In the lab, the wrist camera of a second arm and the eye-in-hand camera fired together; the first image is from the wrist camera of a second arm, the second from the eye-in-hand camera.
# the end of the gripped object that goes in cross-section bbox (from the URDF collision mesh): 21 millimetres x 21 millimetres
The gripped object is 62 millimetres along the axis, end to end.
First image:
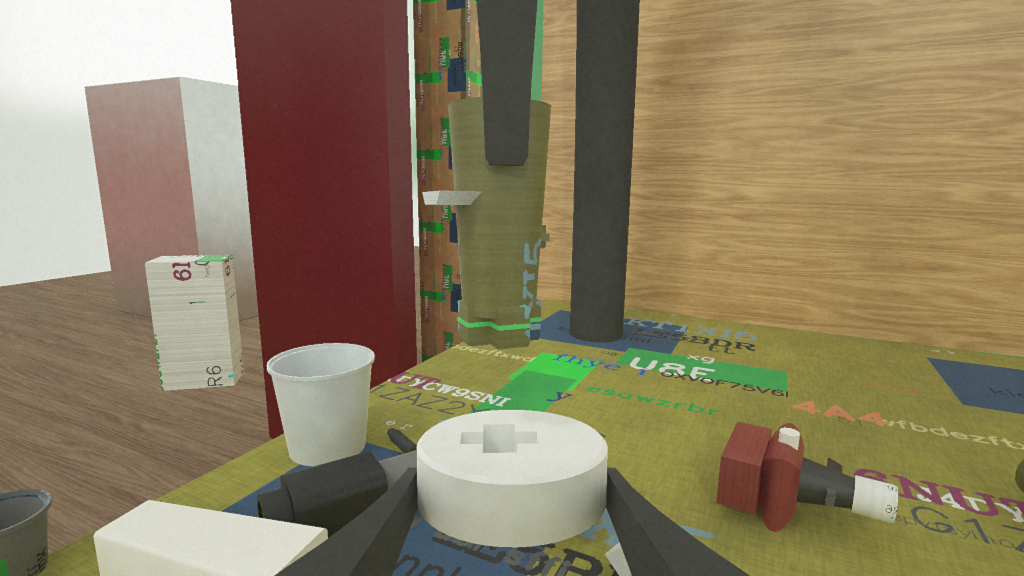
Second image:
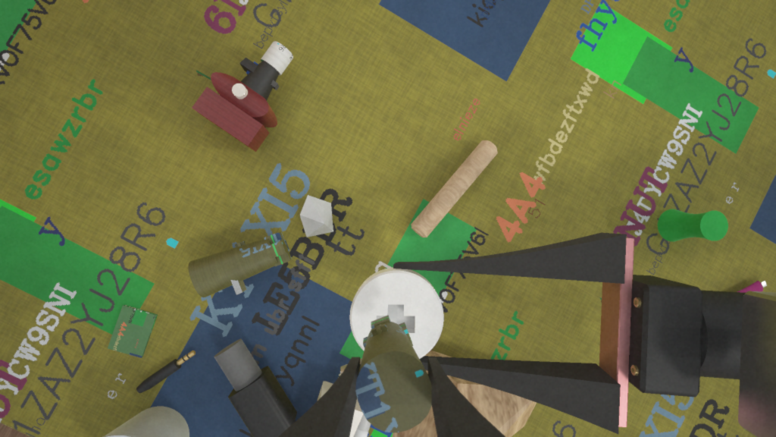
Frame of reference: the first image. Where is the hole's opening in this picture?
[499, 437]
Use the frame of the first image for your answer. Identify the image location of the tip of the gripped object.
[499, 339]
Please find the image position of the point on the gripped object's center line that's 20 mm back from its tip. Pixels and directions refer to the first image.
[499, 267]
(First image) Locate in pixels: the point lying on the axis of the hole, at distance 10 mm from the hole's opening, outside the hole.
[499, 401]
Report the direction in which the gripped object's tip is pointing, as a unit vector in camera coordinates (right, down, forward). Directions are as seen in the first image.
[-0.01, 0.99, 0.15]
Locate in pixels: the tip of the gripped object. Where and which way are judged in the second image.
[387, 338]
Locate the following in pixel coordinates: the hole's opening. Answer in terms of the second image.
[395, 324]
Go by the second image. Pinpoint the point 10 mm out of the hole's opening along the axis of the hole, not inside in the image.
[395, 329]
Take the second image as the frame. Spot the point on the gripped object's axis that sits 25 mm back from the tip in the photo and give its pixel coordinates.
[389, 355]
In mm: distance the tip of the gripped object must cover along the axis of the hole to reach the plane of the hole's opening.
26.5 mm
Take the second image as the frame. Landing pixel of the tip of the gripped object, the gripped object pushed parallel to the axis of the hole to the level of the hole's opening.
[388, 324]
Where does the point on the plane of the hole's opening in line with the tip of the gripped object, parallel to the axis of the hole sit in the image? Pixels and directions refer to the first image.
[499, 432]
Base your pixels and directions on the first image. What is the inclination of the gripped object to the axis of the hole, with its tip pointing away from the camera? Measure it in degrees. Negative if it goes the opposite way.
3
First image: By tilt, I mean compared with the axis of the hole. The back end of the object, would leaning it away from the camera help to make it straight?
Yes
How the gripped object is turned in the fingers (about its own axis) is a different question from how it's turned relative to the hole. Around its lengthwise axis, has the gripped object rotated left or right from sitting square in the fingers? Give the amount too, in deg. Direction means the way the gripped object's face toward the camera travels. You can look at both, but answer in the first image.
21° right
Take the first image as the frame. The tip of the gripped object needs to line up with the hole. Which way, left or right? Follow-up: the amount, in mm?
0.1 mm right
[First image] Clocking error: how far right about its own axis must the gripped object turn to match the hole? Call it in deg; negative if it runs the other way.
-21
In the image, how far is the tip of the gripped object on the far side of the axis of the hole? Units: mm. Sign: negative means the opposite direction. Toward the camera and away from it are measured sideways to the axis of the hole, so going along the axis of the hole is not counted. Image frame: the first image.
4.0
